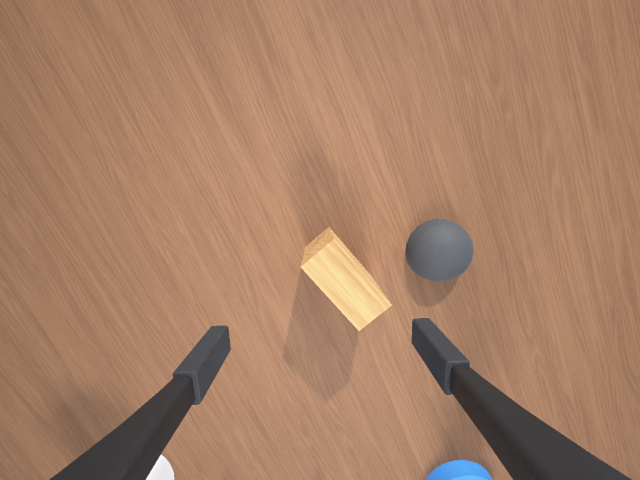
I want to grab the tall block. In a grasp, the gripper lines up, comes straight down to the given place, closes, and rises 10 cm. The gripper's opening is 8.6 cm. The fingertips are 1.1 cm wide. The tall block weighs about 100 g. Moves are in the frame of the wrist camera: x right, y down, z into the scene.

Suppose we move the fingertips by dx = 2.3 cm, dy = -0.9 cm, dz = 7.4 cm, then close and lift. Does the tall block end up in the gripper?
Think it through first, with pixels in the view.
Open fingertips: (295, 287) and (405, 283)
Their height above the table: 6.9 cm
Way in: clear.
The fingers overlap it by 0.5 cm from their tips.
Width at the pads: 5.1 cm
Once gripped, the pads press on it about 15° from head-on.
Weight: about 100 g
Center of mass: (341, 271), 0.3 cm horizontally from the middle of where it's gripped
The pads can hold that.
Answer: Yes
